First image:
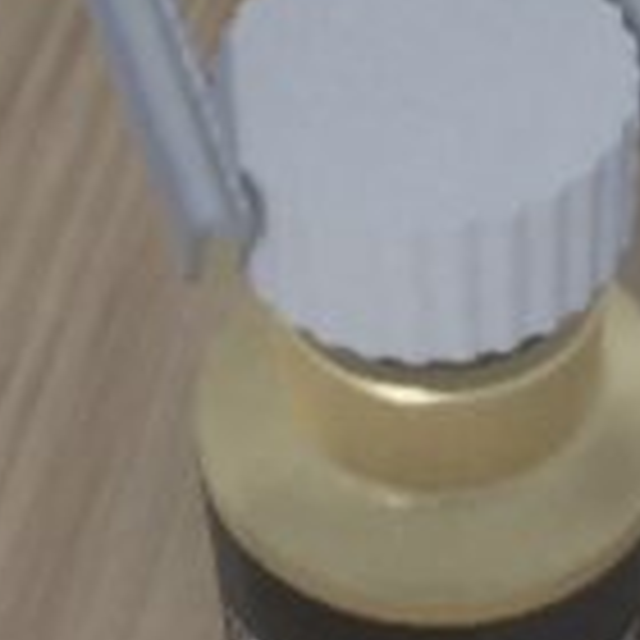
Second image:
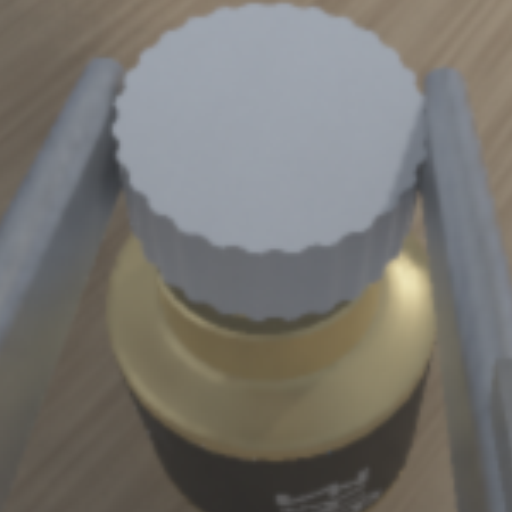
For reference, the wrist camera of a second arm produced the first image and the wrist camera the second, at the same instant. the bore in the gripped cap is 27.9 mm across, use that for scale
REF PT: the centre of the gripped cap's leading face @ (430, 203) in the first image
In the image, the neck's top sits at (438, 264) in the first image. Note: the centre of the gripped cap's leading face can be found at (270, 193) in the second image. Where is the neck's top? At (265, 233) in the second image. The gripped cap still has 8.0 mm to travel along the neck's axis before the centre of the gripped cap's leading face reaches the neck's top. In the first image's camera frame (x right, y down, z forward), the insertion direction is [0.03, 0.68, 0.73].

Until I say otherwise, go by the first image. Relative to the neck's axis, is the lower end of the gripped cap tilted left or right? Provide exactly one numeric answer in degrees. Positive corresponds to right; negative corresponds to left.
2.1
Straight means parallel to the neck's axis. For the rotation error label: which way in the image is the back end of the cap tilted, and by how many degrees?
Left, 2.1°
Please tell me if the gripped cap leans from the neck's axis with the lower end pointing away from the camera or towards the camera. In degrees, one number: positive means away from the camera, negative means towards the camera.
1.1
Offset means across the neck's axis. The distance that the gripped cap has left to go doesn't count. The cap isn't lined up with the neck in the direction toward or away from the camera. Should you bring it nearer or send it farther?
Farther
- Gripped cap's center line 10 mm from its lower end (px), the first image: (425, 110)
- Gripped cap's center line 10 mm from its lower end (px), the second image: (271, 141)
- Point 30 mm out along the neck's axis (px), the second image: (251, 72)
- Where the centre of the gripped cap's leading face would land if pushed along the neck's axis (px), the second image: (273, 230)
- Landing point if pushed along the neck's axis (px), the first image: (430, 272)
